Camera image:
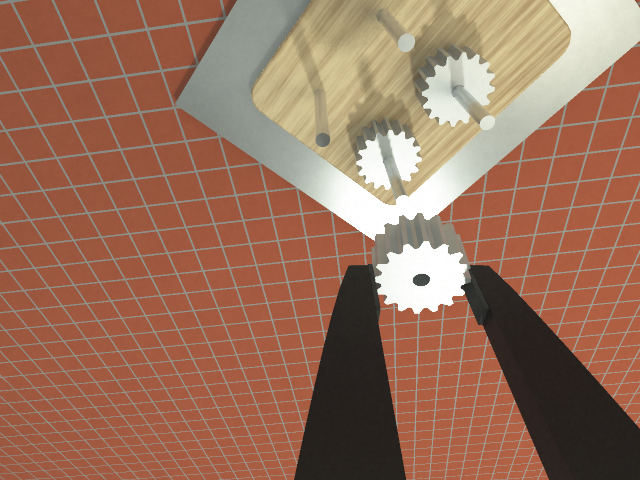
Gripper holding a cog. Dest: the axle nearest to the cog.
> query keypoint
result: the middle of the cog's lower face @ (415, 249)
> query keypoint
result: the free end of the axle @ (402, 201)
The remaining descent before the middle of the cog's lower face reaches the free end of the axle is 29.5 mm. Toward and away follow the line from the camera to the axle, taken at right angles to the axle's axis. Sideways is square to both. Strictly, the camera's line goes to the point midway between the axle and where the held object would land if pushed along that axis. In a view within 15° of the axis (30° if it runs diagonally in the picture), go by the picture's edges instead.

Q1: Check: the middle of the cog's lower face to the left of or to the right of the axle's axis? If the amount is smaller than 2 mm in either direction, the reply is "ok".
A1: ok
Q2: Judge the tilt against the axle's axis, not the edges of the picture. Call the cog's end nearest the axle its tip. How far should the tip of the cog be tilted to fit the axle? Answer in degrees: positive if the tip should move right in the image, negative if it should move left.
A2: -5°
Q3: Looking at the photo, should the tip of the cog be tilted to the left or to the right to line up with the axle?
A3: To the left.
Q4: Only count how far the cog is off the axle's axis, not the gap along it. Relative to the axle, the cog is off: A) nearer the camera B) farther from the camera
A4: B
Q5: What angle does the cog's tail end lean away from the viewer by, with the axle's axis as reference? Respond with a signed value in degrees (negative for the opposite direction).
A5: -2
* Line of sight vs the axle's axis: 34 deg
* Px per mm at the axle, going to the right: 2.4
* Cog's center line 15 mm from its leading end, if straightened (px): (424, 276)
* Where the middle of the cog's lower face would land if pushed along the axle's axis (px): (401, 206)
